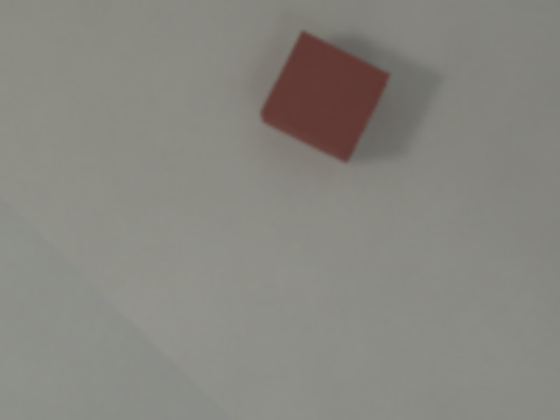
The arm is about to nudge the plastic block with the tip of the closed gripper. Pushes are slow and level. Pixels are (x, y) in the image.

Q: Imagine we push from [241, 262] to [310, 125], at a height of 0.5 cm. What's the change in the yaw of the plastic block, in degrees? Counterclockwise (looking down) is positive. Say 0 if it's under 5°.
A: 0
